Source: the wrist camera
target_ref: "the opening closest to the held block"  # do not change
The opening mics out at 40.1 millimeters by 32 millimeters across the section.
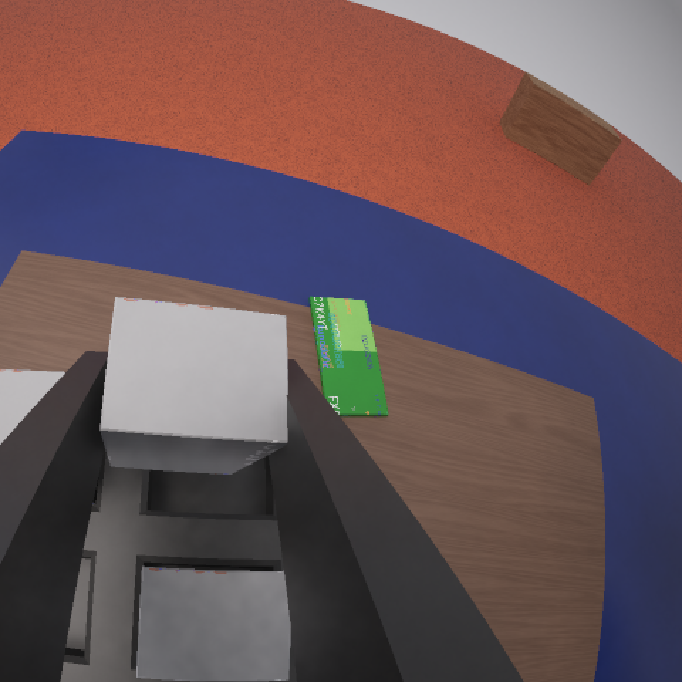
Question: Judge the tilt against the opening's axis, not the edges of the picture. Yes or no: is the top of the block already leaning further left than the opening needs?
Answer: no
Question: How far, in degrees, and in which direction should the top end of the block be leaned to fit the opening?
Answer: 7° to the left
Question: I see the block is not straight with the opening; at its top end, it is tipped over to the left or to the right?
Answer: It is tipped to the right.
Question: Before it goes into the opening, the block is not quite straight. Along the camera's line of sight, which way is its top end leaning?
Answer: Toward the camera
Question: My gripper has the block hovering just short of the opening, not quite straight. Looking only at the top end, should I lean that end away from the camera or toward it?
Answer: Away from the camera.
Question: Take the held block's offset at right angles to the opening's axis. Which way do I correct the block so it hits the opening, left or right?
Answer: right
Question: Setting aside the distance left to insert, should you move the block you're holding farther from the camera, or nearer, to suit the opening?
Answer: Nearer
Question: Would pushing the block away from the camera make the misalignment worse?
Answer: Yes
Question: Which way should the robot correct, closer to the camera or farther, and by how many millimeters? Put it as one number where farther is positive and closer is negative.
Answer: -5.6 mm
